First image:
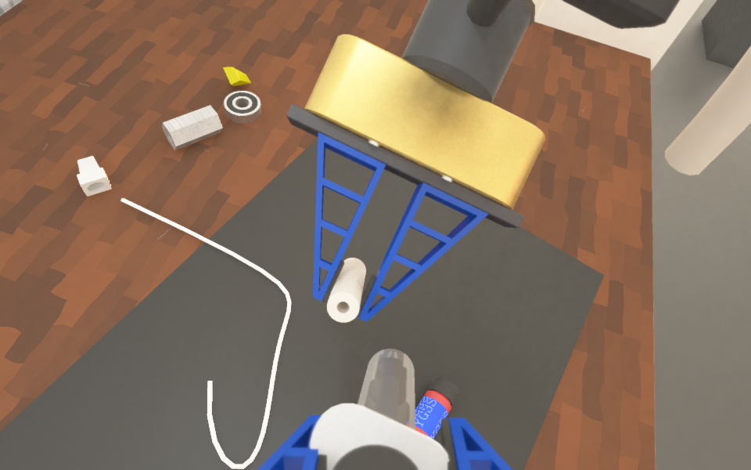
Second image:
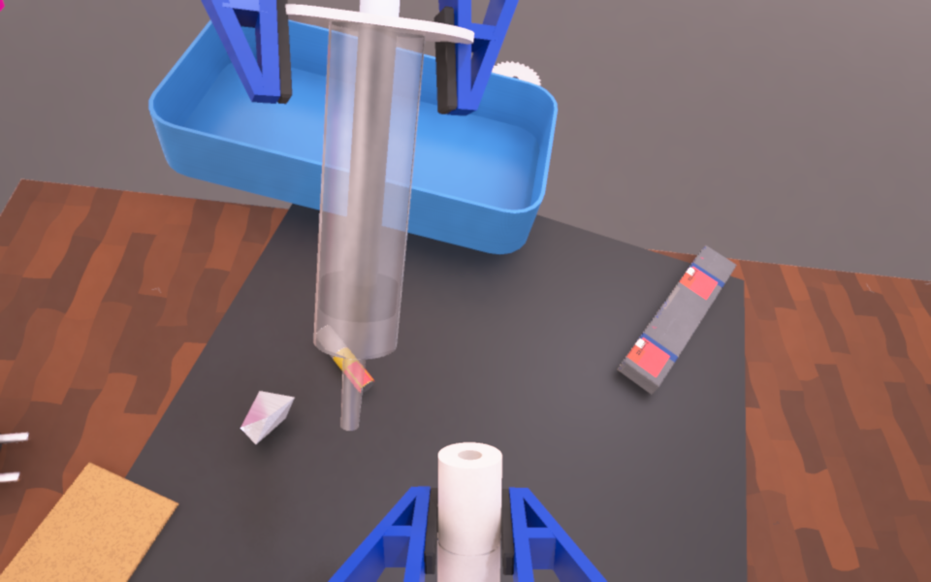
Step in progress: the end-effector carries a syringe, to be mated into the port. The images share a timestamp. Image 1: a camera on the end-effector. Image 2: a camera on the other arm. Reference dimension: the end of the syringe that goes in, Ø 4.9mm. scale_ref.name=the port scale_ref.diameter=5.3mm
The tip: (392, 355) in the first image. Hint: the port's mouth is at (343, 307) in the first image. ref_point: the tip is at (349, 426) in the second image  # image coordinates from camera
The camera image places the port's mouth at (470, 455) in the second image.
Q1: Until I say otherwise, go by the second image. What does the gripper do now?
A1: Swing the syringe's back end 6° to the left and 10° further from the camera, pivoting on its tip. Shift the syringe 25.8 mm to the right and 12.0 mm nearer to the camera. Then guide it straight in.

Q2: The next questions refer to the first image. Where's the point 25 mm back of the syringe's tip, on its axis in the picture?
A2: (390, 376)

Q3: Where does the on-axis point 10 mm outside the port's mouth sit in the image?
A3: (340, 317)

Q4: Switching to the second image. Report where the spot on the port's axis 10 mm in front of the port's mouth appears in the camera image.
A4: (470, 408)

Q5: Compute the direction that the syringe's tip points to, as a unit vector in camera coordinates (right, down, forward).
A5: [-0.12, 0.95, 0.30]

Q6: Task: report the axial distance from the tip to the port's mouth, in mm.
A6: 2.6

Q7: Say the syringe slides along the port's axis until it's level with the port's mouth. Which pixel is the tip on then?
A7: (349, 437)

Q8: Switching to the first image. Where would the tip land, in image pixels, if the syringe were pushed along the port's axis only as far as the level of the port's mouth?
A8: (392, 352)
